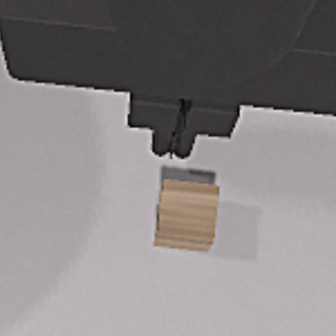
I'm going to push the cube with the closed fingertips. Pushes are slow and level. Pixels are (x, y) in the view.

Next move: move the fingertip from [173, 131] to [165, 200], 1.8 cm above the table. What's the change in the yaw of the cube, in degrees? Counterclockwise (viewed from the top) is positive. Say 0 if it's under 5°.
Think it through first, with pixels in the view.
In the view, it goes mostly down.
The center of mass is at [186, 216].
The push's line passes left of the center of mass.
Pushing down, left of the center of mass, turns it counterclockwise.
Answer: 37
